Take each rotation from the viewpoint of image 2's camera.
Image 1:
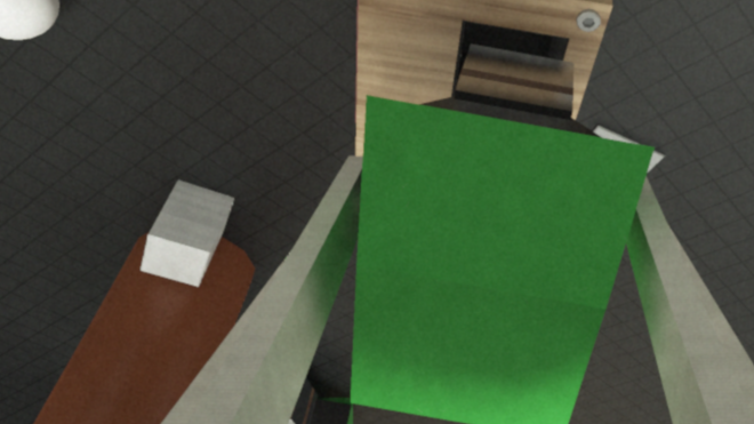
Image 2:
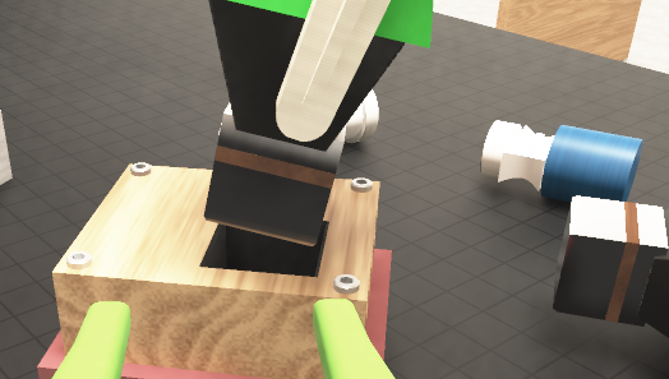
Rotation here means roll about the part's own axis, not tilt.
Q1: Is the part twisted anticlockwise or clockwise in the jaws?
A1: Clockwise
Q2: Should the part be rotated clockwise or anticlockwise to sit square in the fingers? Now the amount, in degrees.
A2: Anticlockwise, 9°
